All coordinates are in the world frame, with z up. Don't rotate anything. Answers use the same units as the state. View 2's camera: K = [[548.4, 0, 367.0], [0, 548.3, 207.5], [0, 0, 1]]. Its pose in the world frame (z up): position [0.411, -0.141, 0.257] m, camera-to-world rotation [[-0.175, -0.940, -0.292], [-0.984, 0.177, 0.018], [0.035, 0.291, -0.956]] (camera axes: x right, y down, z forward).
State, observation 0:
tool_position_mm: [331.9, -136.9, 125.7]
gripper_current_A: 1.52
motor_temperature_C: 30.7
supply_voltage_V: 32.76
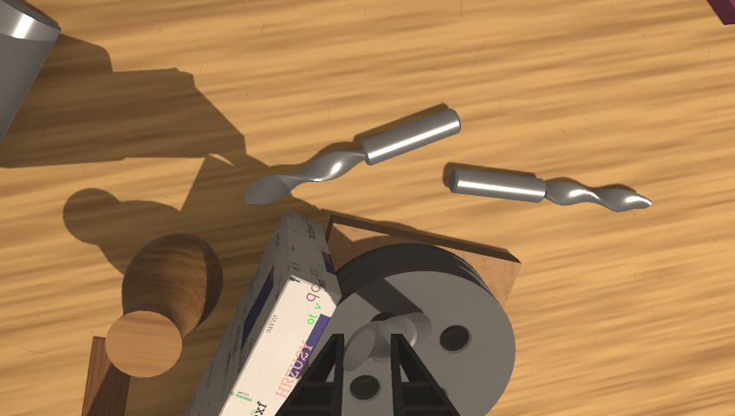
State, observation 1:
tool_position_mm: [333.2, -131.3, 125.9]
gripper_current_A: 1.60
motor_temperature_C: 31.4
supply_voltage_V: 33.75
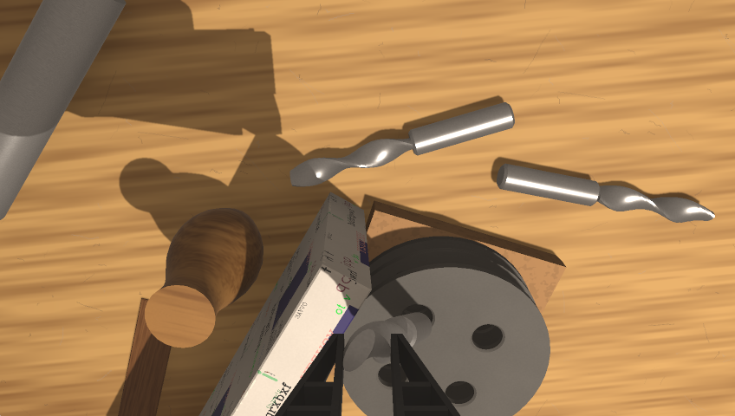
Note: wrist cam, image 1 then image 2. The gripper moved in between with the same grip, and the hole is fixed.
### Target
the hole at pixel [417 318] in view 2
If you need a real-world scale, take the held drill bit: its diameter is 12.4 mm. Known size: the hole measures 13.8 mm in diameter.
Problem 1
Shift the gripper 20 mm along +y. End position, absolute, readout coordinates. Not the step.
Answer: [333.2, -111.3, 125.9]
